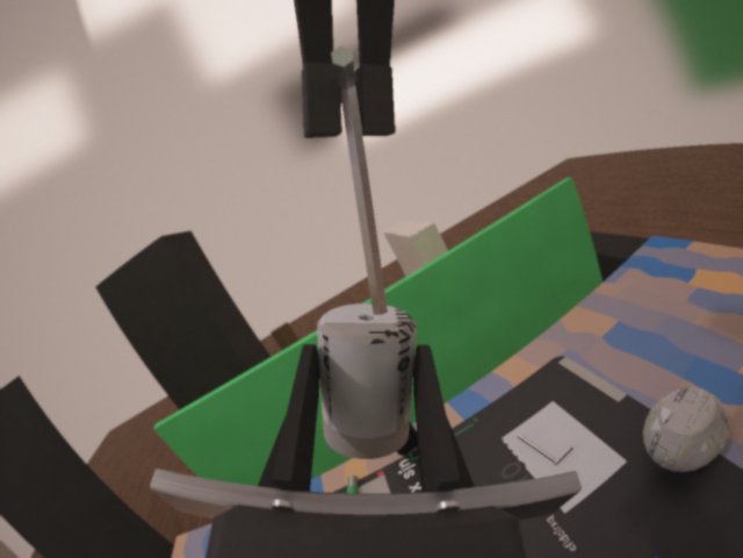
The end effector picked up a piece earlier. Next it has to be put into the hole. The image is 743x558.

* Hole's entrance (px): [366, 317]

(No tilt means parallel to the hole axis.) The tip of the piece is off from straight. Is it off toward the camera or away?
away

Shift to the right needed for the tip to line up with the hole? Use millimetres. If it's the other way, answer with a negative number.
-4.2

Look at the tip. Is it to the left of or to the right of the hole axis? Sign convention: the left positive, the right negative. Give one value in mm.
-4.2

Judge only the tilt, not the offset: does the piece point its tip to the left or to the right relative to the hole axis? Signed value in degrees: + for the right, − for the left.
9
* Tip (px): [380, 312]
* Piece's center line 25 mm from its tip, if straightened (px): [381, 228]
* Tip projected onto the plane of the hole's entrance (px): [380, 325]
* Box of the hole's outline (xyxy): [359, 314, 374, 320]

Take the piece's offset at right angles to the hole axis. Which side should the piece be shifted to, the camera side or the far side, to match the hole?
The far side, 6.8 mm.
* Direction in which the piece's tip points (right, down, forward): [0.14, 0.95, 0.29]

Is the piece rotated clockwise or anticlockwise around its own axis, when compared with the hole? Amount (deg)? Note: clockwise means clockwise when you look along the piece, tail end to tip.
Can't tell exactly from this view: probably between 28 degrees clockwise and 4 degrees anticlockwise. A closer look or another angle would help.
